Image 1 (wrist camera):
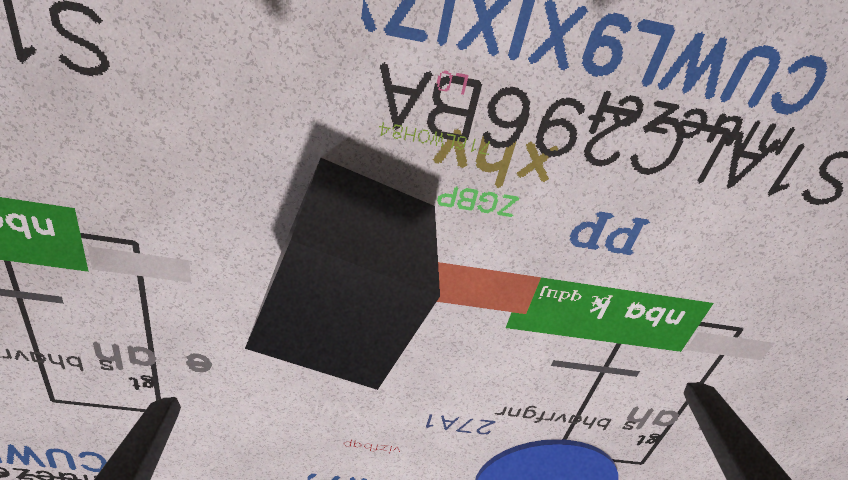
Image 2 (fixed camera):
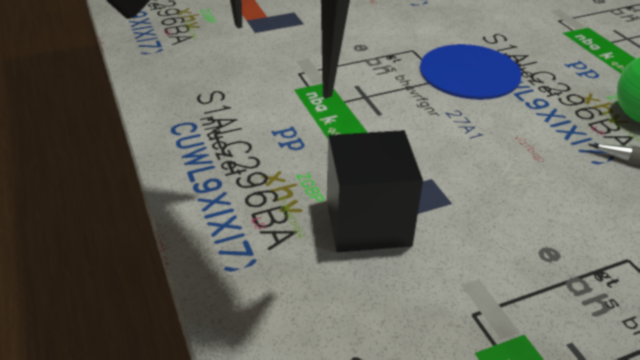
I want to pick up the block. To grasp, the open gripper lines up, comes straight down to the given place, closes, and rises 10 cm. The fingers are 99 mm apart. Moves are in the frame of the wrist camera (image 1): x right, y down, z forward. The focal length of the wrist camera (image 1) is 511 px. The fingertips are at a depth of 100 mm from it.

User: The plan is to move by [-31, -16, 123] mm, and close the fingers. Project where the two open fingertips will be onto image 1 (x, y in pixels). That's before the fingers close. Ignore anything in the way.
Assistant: [243, 276] and [469, 269]

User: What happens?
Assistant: It's held firmly, and lifts cleanly.

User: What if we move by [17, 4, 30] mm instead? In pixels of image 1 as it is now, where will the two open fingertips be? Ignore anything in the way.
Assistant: [301, 381] and [690, 370]

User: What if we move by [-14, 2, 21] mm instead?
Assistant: [160, 383] and [578, 371]
